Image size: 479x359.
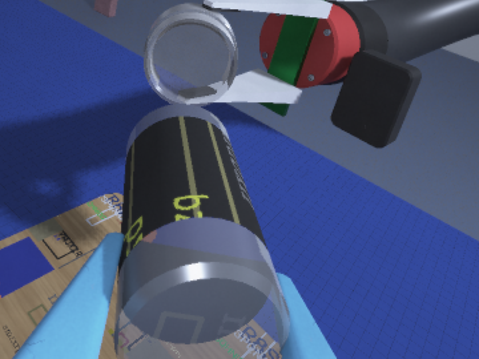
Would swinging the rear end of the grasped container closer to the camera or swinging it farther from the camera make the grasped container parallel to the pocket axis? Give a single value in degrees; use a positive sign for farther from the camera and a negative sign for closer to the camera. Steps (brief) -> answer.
Leading end at (178, 148)
50 mm back along its center line: (191, 246)
If it were straight, that would be at (171, 242)
The difference has a component of 4.1 px farther from the camera
At about 3.23 px/mm, that's 4.1 / 3.23 = 1.3 mm
Its rear end leans asin(1.3 / 50) = 1° that way, so its leading end points closer to the camera
Final answer: -1
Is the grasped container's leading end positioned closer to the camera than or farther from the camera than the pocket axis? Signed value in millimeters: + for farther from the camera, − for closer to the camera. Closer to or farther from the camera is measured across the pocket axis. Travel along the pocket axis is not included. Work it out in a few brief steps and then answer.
Leading end at (178, 148), pocket at (190, 64)
Gap along the axis ≈ 65.2 mm
Pushed straight in, it lands at (183, 83)
Its miss has a component of 19.9 px farther from the camera
Scale that way ≈ 1.89 px/mm
Offset = 19.9 / 1.89 = 10.5 mm
Final answer: 10.5
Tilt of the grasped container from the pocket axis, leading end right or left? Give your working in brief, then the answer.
Leading end at (178, 148)
50 mm back along its center line: (191, 246)
If it were straight, that would be at (171, 242)
The difference has a component of 20.5 px right
At about 3.8 px/mm, that's 20.5 / 3.8 = 5.4 mm
Its rear end leans asin(5.4 / 50) = 6° that way, so its leading end points left
Final answer: left
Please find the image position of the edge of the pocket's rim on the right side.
(230, 66)
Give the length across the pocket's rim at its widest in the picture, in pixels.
81
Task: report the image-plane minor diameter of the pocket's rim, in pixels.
76
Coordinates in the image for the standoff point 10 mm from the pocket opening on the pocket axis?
(190, 71)
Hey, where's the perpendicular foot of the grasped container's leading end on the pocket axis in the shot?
(188, 122)
